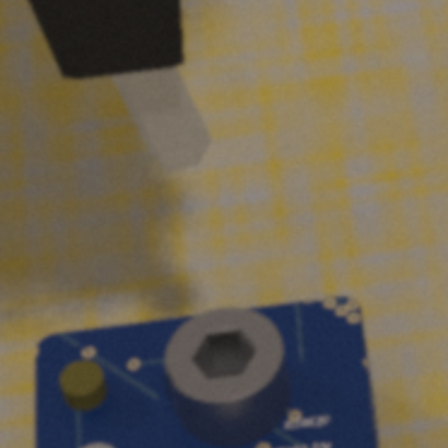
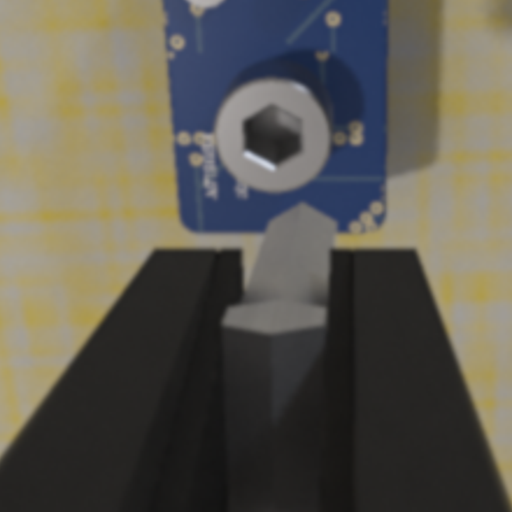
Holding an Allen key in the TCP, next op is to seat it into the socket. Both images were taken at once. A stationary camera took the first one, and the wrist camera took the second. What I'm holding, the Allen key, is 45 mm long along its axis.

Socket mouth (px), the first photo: (223, 352)
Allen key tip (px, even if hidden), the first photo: (183, 149)
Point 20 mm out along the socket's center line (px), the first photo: (204, 261)
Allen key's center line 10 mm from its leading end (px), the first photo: (158, 100)
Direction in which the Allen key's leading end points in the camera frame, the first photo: [0.20, 0.65, 0.74]
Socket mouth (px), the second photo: (272, 137)
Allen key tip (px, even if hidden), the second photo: (303, 238)
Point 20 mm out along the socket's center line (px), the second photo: (262, 188)
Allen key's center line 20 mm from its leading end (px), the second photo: (292, 289)
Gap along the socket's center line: 36.2 mm
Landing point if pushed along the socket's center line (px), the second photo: (313, 134)
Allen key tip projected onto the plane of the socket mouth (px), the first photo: (219, 321)
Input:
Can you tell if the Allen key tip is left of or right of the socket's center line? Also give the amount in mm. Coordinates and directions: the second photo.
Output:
5.3 mm right
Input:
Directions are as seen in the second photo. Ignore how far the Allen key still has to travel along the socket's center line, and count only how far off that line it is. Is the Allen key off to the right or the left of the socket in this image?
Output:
The right
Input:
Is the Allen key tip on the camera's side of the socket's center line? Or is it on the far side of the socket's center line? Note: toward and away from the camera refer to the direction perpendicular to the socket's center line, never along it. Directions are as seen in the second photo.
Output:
Camera's side
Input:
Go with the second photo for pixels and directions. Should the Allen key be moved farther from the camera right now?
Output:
Yes
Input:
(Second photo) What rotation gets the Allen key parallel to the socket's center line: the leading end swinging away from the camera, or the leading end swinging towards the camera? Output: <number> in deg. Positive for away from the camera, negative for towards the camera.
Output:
-10
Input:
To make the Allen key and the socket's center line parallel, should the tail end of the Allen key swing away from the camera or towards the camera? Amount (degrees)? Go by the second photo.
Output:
10° away
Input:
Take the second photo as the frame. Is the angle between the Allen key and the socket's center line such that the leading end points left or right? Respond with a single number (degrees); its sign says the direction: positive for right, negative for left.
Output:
+2
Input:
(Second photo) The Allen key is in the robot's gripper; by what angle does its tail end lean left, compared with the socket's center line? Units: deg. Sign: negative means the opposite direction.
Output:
+2
